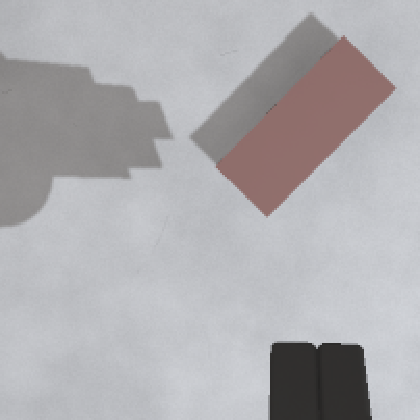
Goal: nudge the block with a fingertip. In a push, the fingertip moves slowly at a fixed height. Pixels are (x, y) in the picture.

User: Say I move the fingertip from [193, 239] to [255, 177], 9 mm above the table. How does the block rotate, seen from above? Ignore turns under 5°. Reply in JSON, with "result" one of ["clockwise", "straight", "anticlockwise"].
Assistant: {"result": "straight"}
